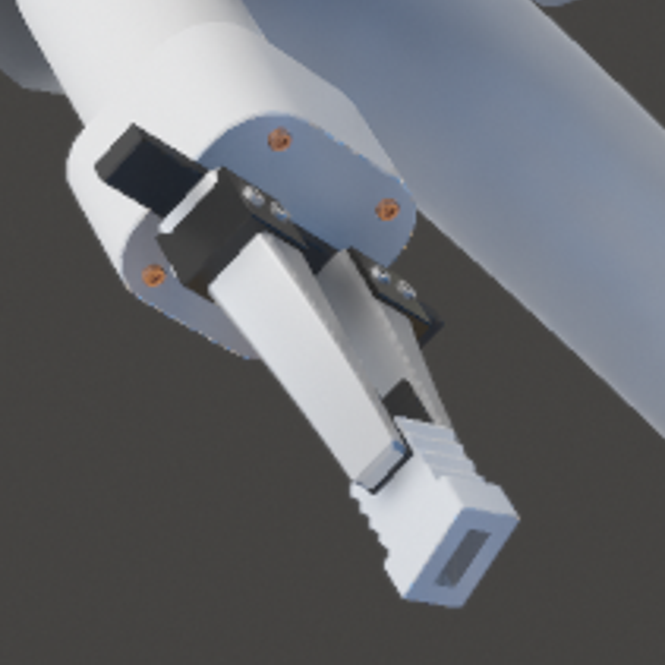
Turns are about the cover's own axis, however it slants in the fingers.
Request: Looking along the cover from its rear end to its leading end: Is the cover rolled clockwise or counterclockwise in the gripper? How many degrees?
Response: 15° clockwise
